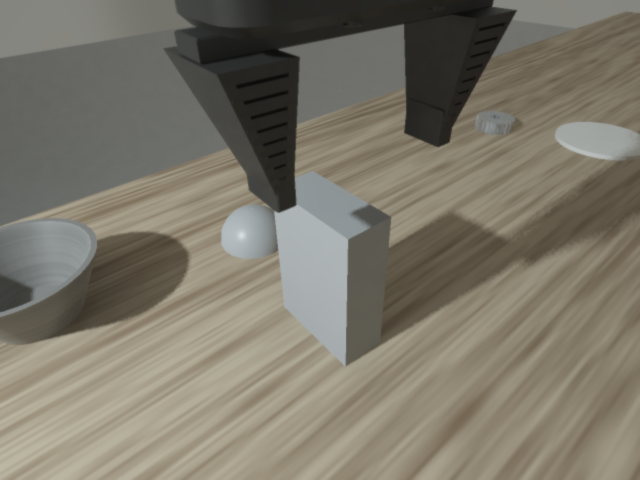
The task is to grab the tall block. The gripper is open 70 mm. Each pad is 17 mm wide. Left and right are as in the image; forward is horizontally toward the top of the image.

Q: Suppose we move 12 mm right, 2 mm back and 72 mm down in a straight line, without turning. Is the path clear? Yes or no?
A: Yes
